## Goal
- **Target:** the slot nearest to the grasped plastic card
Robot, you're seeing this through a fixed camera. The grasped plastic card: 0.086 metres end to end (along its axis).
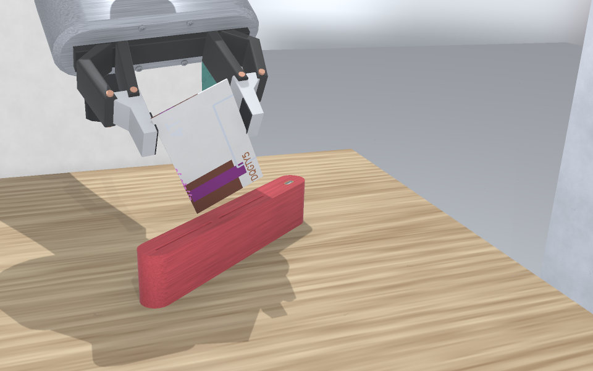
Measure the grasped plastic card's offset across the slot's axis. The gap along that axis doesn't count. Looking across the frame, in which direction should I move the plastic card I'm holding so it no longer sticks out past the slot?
To the right.

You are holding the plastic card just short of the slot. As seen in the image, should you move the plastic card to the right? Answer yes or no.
Yes

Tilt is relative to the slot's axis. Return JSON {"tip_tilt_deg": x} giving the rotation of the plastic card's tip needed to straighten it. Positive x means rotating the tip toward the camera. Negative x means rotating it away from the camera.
{"tip_tilt_deg": 22}

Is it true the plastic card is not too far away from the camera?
Yes

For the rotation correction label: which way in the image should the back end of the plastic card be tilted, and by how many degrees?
Right, 17°

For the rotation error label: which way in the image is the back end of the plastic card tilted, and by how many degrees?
Left, 17°

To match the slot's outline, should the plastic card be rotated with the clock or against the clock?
against

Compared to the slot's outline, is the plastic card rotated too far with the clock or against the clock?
with

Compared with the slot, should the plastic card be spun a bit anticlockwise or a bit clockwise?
anticlockwise
